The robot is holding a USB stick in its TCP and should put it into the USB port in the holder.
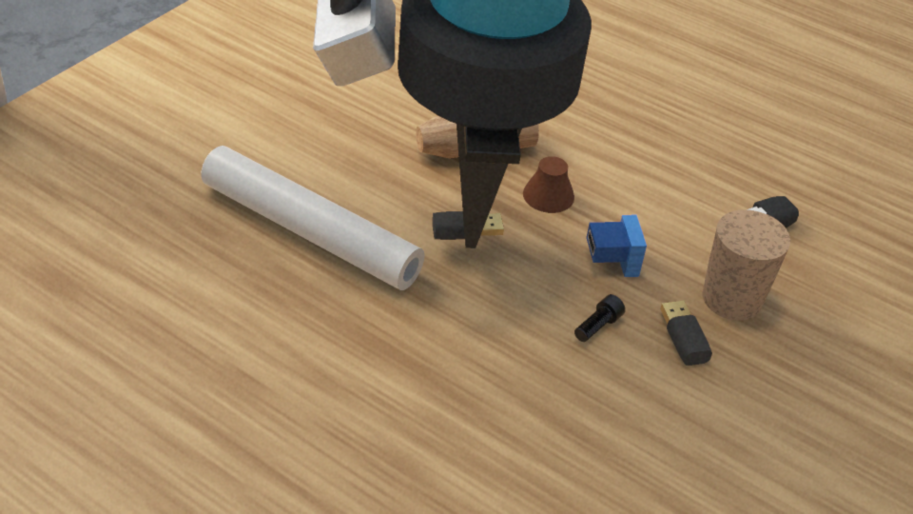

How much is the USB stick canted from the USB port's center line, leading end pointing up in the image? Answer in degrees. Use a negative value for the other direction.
0
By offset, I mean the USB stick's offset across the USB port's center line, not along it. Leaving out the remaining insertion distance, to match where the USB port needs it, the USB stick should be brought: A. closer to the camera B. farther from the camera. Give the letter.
A
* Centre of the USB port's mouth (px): (591, 242)
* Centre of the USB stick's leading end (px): (502, 224)
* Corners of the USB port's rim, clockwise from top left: (589, 230), (594, 247), (593, 254), (588, 237)
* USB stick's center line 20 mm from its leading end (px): (463, 225)
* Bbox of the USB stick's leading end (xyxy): [500, 212, 504, 235]
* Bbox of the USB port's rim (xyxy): [588, 230, 594, 254]
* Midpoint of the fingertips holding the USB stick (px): (469, 228)
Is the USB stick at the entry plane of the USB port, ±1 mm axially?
No
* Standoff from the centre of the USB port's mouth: 43.6 mm
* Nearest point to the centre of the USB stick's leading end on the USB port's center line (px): (506, 245)
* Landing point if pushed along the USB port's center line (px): (585, 221)
